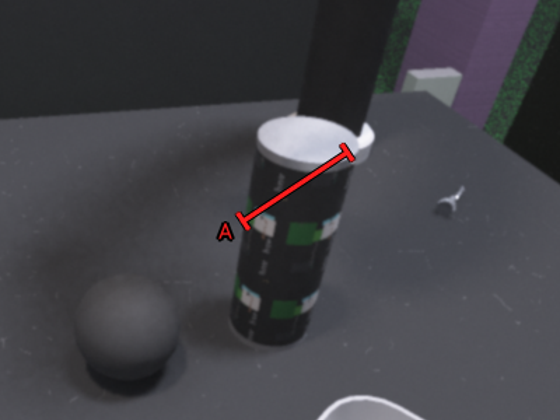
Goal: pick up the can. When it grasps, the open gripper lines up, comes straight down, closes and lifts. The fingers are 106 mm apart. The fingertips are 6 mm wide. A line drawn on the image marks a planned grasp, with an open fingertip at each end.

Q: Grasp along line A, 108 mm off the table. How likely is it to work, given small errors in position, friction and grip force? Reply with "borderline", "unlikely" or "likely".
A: likely
